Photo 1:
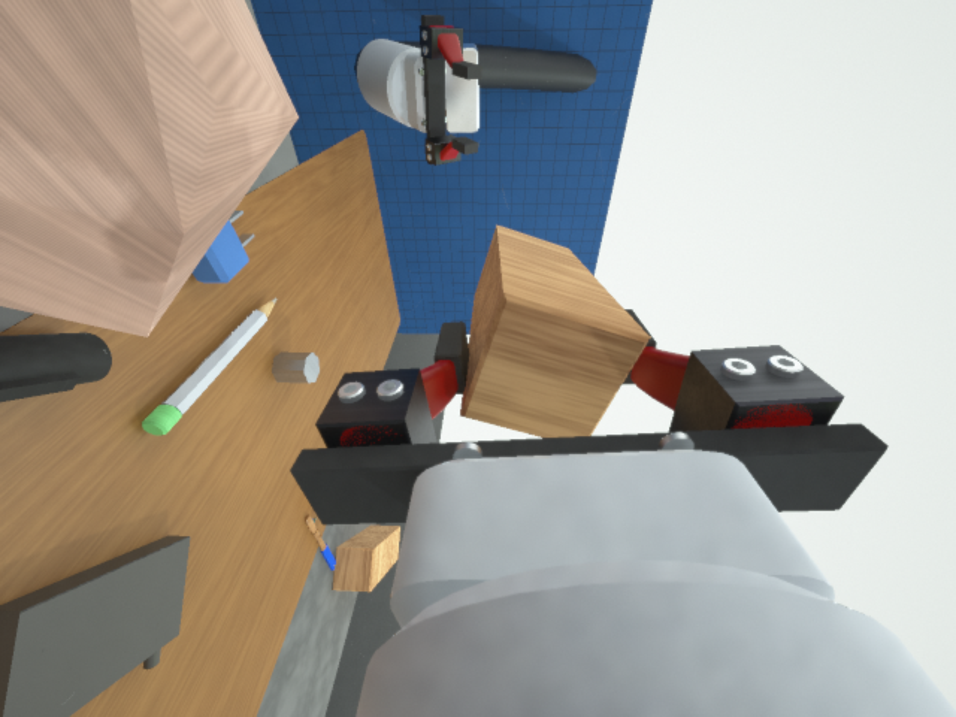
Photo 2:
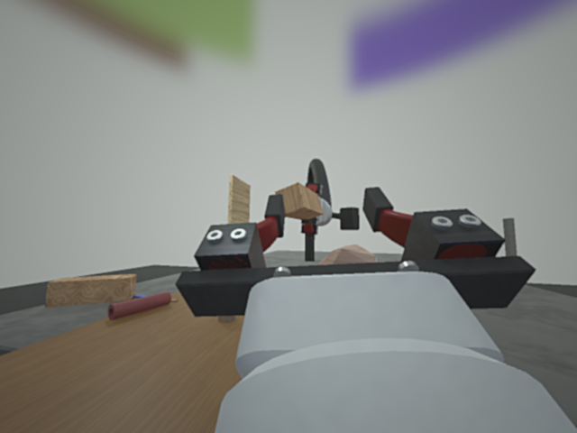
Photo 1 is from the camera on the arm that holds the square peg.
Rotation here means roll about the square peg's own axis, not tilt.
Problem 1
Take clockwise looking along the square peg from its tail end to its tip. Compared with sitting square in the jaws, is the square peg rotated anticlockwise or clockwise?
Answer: Clockwise
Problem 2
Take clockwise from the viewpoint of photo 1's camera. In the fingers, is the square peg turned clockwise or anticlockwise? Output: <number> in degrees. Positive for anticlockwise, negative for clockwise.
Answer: -23
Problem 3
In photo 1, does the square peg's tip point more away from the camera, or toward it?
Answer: Away
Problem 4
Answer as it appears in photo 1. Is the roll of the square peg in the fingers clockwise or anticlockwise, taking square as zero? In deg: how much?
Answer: 23° clockwise
